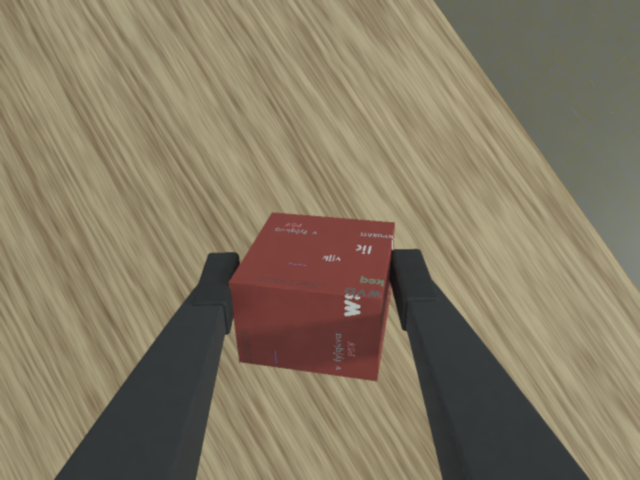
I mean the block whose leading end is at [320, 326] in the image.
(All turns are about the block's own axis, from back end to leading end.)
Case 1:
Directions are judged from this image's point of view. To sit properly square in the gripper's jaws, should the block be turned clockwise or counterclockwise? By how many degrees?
Counterclockwise, 13°
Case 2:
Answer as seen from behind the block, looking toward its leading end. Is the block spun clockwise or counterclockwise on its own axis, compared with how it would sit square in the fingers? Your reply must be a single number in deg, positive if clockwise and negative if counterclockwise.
13
